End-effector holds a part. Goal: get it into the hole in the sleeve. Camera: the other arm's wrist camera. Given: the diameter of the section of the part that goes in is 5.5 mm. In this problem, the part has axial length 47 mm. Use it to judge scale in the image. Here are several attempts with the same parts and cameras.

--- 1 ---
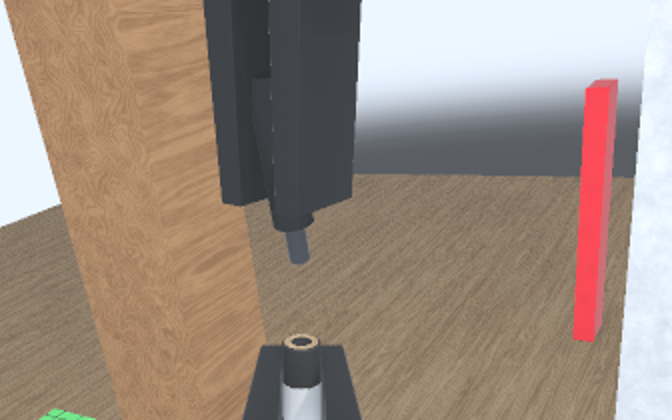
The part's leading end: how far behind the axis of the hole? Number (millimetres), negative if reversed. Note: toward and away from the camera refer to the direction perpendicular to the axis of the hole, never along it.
-1.6

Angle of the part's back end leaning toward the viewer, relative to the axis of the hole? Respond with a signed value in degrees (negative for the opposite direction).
+8

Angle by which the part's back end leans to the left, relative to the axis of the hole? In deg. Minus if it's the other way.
+8

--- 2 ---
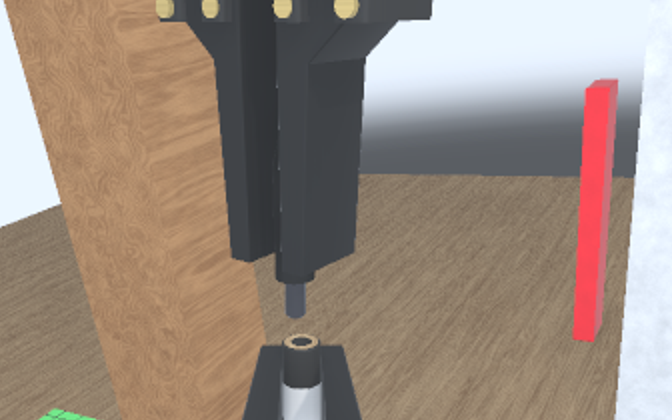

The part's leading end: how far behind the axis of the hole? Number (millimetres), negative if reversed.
-1.8

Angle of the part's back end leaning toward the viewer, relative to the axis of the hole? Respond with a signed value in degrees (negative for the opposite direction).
0

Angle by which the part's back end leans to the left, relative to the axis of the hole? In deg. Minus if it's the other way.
0

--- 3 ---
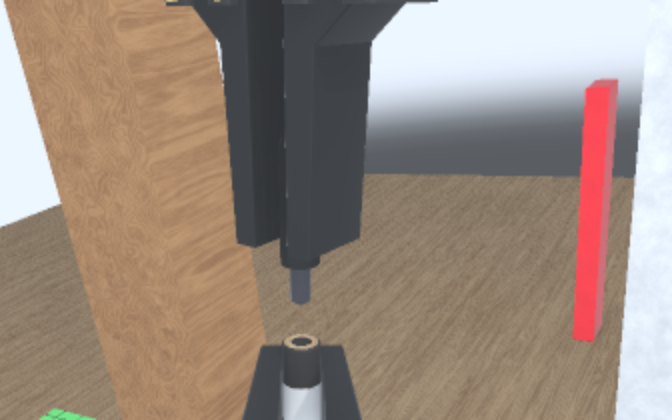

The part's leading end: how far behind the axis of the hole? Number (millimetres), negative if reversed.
0.0

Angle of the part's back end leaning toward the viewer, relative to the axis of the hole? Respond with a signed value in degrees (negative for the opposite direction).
0

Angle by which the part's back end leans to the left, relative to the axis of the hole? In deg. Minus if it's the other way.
0

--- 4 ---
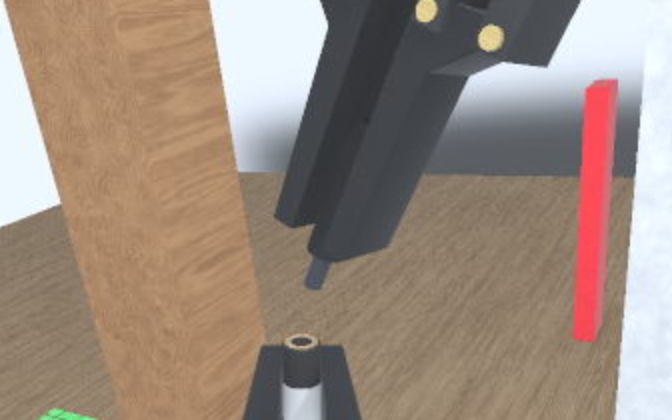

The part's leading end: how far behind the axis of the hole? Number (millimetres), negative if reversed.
+5.9

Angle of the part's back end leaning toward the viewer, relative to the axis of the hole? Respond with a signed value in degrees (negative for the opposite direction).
+7

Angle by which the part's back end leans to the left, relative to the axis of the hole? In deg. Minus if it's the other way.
-19
